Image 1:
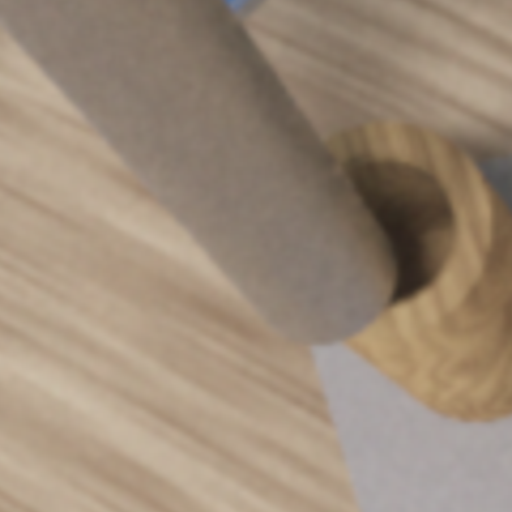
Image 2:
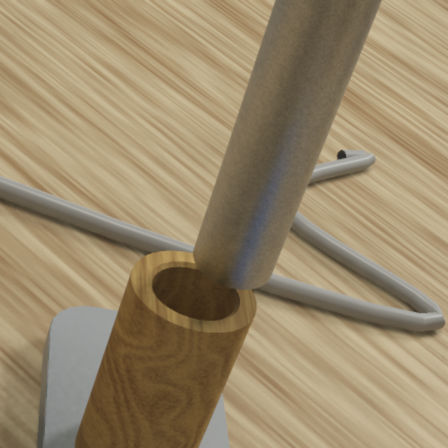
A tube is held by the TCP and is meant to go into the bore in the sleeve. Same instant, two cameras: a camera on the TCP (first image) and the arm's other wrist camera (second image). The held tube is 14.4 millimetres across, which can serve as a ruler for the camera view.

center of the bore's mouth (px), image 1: [379, 229]
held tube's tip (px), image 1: [323, 275]
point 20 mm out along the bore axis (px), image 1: [316, 168]
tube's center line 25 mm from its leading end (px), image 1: [240, 168]
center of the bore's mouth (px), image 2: [195, 290]
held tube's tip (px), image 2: [233, 261]
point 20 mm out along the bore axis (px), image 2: [230, 196]
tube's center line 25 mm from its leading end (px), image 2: [273, 150]
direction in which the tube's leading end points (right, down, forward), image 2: [-0.38, 0.69, 0.61]
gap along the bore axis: 0.005 m
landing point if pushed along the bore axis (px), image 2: [224, 282]
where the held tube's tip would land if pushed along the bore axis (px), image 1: [338, 288]
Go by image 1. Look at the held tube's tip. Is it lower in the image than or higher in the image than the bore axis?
lower
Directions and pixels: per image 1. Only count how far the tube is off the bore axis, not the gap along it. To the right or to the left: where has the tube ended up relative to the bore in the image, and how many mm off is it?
To the left, 4 mm
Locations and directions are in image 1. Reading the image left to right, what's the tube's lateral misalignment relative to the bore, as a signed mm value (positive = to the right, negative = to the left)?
-4 mm
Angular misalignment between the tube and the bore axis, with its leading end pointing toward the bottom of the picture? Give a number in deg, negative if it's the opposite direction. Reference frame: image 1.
+7.0
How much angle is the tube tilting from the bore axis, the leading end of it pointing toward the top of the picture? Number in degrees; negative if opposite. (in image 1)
-7.0
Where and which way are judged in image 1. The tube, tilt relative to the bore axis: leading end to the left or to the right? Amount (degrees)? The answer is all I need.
left, 1.5°
